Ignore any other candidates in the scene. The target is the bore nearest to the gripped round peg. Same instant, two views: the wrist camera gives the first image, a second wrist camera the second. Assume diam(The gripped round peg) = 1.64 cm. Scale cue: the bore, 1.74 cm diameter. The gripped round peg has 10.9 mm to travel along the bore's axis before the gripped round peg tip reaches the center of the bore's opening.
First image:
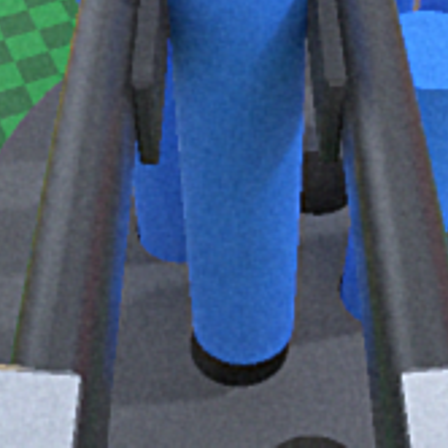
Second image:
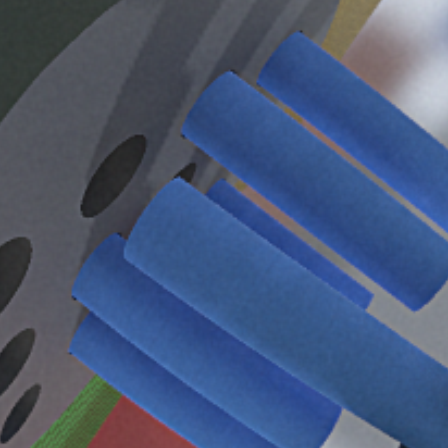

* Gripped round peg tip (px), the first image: (243, 322)
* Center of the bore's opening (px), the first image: (239, 345)
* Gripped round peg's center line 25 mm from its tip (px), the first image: (241, 232)
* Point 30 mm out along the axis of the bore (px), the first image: (238, 252)
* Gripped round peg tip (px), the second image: (152, 218)
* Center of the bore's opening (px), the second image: (114, 176)
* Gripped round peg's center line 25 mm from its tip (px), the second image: (268, 301)
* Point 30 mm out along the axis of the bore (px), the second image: (243, 277)
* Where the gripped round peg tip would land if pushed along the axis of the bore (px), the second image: (107, 182)
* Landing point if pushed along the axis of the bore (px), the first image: (243, 352)
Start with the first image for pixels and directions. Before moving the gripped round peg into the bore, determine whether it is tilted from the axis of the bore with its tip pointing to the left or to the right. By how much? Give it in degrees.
0°
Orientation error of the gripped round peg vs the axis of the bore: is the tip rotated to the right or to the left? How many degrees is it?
0°
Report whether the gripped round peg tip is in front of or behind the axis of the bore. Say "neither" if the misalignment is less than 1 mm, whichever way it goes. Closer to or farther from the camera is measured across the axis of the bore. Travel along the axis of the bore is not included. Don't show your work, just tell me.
In front
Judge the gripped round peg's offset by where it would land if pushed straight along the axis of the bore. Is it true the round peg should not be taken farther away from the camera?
No
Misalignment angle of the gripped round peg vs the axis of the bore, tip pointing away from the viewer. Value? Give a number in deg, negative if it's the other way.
-3
